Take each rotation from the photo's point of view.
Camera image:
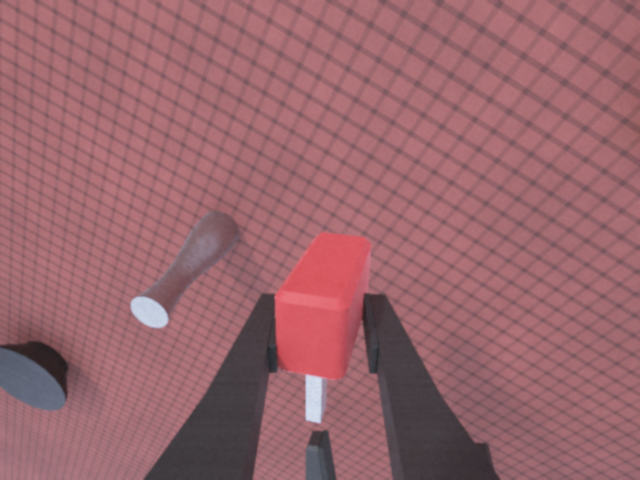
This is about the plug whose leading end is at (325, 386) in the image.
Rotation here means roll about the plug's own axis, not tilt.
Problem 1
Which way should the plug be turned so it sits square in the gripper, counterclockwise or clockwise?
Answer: counterclockwise
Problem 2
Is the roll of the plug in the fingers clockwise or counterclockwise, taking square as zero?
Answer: clockwise
